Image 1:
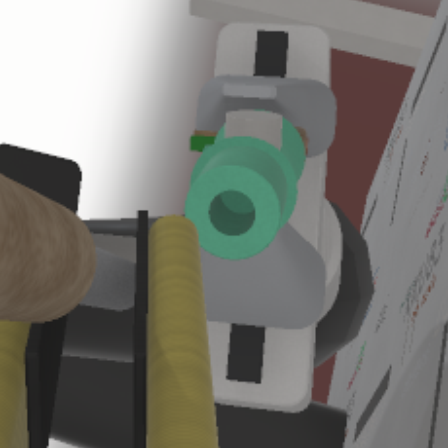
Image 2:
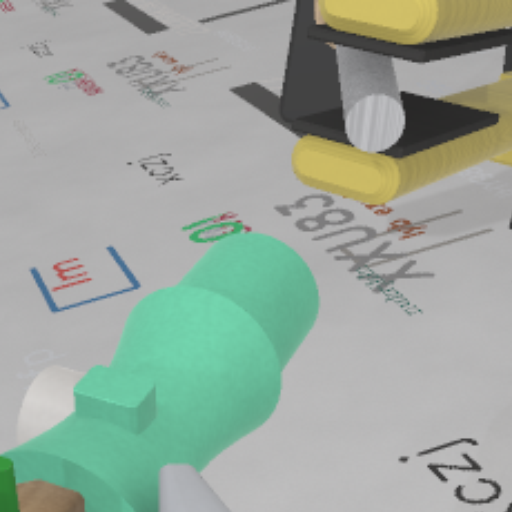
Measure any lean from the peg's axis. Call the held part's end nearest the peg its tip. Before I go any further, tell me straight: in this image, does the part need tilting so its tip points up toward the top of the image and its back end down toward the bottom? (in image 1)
Yes

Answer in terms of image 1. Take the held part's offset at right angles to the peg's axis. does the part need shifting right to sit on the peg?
no

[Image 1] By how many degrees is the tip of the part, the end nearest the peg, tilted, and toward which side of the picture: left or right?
2° to the left

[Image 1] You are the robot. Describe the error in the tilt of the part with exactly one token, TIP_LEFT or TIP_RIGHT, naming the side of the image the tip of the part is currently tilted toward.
TIP_LEFT

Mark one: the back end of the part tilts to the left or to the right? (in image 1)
right

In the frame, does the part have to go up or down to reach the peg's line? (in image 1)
It has to go down in the frame.
